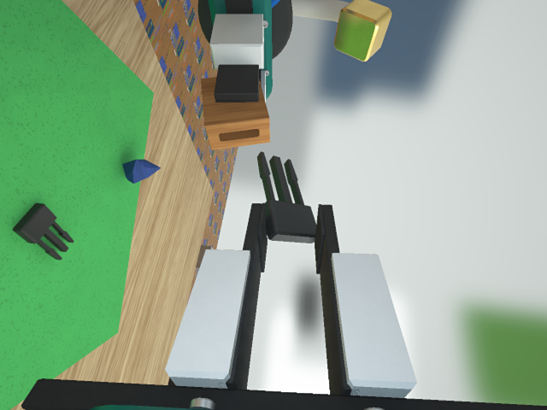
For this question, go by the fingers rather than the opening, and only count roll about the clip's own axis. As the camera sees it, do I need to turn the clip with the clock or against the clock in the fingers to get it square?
against
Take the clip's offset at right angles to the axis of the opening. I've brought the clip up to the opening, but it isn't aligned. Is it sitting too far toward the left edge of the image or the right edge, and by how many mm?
The right edge, 15.7 mm
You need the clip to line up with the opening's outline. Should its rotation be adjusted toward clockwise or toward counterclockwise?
It should be adjusted toward counterclockwise.
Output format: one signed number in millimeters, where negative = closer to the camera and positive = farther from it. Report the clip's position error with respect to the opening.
2.2
